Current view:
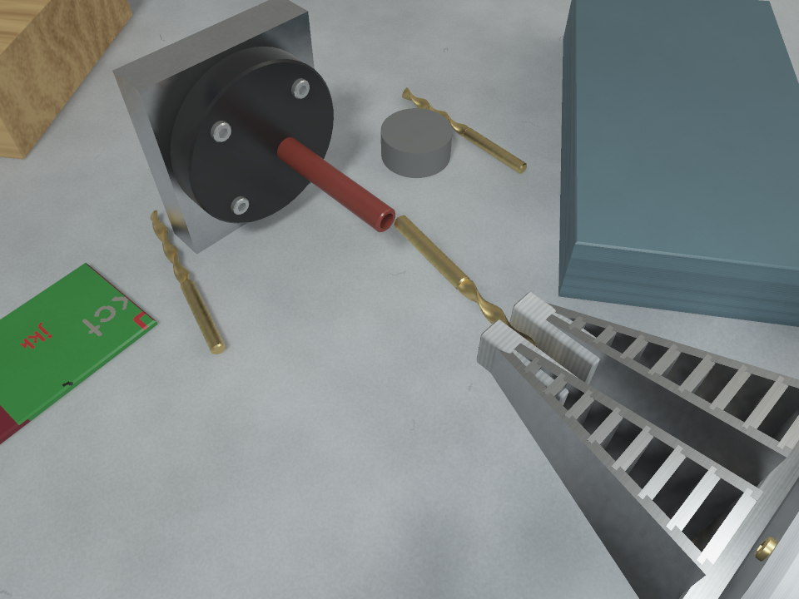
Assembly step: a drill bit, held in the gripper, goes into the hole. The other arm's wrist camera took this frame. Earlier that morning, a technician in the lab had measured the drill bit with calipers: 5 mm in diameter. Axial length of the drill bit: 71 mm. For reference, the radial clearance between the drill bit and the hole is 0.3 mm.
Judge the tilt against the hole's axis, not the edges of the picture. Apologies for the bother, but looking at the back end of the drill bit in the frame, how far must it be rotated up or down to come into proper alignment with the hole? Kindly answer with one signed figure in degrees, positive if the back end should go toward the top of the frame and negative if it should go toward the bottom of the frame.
+7°
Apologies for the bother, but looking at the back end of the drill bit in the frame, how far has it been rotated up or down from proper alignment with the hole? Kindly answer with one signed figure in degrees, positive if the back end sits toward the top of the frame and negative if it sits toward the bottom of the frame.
-7°
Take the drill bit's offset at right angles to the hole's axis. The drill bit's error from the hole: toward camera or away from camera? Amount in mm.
Away from camera, 2 mm.
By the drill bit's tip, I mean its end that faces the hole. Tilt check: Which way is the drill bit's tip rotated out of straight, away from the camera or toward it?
The tip is rotated 5° away from the camera.
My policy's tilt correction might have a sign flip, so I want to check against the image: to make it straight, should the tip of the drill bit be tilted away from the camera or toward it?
The tip should be tilted toward the camera.
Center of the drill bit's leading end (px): (399, 220)
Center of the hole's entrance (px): (386, 221)
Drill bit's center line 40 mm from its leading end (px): (481, 302)
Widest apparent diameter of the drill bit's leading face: 13 px
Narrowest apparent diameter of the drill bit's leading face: 7 px
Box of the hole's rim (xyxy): [380, 213, 392, 228]
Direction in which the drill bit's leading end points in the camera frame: [-0.59, -0.64, 0.50]
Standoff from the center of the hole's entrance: 3 mm
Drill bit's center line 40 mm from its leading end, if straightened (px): (497, 291)
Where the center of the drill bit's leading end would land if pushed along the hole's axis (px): (393, 216)
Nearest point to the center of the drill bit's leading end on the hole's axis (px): (392, 225)
